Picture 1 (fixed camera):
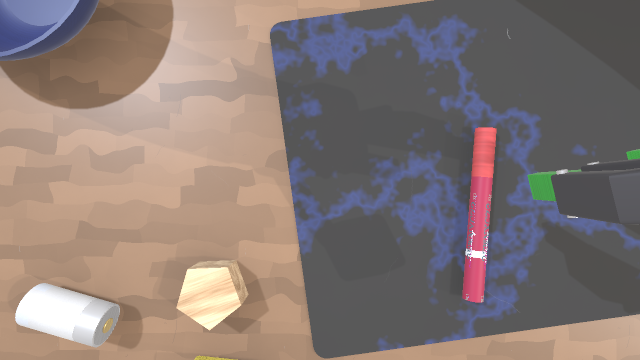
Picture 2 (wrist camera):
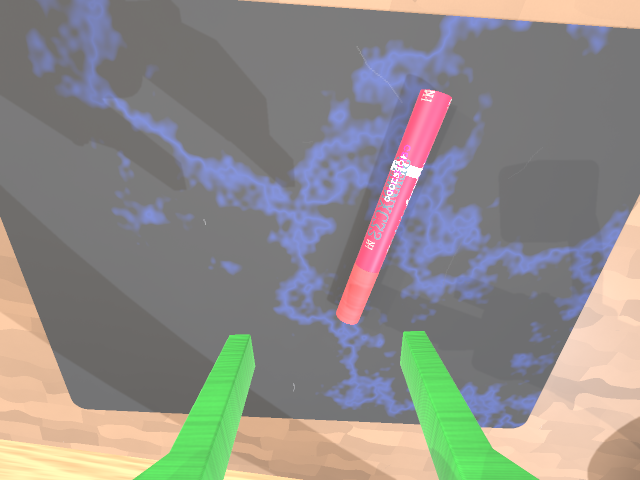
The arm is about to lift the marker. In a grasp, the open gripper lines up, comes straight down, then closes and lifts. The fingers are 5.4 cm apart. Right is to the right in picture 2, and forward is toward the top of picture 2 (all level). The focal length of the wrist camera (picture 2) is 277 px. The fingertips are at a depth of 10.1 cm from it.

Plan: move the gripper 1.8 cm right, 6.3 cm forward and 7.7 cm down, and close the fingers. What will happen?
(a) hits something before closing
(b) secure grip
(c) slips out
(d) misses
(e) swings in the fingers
a

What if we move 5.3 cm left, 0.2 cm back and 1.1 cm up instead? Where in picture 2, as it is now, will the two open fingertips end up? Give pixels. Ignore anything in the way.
(85, 378) and (247, 375)

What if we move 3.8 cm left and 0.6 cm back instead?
(151, 363) and (296, 360)

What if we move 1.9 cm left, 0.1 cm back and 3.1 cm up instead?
(152, 442) and (358, 439)

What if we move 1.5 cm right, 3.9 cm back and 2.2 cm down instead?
(301, 380) and (411, 378)

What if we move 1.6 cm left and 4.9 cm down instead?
(244, 281) and (346, 279)

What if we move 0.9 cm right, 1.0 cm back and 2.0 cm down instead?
(286, 334) and (408, 332)

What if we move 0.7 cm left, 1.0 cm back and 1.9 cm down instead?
(248, 336) and (371, 334)

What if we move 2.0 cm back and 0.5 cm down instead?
(260, 381) and (392, 378)
